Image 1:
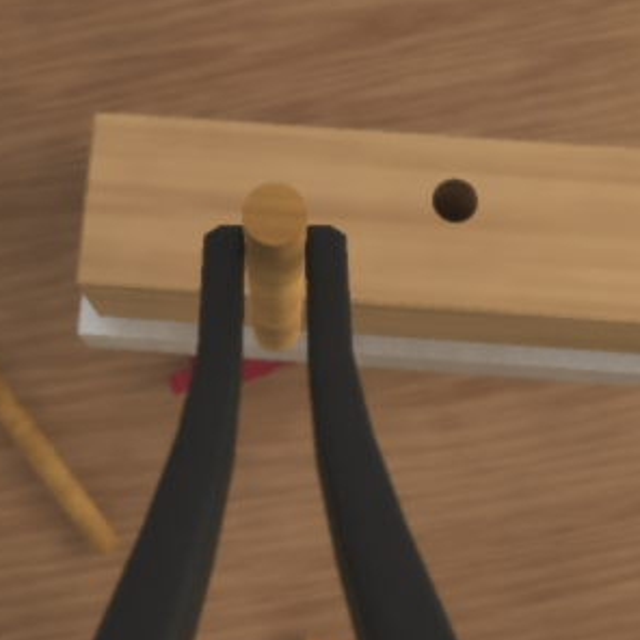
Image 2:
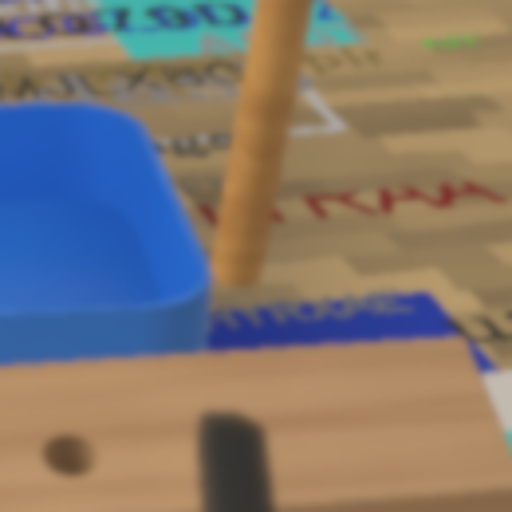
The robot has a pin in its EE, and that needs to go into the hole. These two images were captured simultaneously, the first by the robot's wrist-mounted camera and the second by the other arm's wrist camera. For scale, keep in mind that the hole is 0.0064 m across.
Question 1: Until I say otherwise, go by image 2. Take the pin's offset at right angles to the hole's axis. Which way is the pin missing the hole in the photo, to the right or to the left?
It's missing it to the right.
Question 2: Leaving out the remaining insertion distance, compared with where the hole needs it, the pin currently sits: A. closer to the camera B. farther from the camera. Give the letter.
B
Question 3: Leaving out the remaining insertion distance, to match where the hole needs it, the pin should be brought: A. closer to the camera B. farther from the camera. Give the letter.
A
